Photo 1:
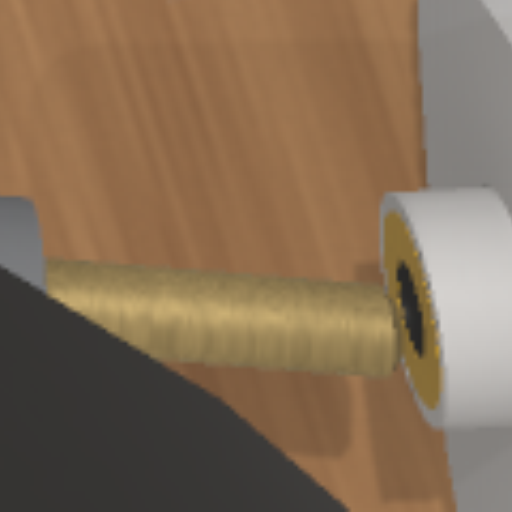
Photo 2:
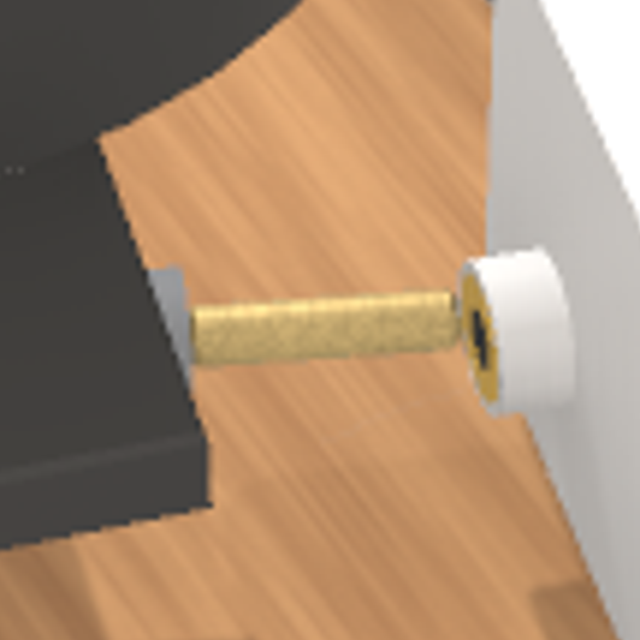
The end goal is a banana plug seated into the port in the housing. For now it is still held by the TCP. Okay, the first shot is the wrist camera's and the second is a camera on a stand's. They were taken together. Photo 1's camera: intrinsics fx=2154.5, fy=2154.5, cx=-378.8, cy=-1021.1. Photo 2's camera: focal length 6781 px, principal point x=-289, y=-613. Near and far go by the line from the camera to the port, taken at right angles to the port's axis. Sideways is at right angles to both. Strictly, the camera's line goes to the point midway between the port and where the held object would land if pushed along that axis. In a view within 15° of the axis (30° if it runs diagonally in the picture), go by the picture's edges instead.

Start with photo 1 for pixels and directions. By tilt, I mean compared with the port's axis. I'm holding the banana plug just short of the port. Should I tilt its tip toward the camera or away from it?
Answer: Toward the camera.
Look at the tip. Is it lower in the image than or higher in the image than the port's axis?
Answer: Lower
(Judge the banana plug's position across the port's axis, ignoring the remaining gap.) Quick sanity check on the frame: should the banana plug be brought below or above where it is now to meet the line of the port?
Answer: Above
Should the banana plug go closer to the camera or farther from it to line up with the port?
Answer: Farther
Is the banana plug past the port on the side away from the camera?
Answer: No
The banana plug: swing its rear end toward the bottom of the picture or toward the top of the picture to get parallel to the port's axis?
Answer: Down
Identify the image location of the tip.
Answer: x=393, y=331
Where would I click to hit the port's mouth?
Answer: x=411, y=308
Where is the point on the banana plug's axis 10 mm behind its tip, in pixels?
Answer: x=191, y=315
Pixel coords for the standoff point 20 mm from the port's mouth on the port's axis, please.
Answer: x=15, y=329
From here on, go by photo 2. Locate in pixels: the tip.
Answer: x=458, y=318
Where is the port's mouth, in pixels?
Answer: x=480, y=338
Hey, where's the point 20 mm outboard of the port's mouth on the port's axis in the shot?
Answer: x=185, y=389
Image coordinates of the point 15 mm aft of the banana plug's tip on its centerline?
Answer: x=230, y=334
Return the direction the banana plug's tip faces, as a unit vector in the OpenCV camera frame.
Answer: [1.00, -0.07, 0.02]
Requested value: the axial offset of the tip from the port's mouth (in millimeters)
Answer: 1 mm
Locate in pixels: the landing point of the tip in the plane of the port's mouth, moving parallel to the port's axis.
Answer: x=480, y=314
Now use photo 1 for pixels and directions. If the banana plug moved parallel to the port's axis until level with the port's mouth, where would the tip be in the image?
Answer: x=423, y=330
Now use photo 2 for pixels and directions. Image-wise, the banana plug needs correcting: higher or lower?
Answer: Lower
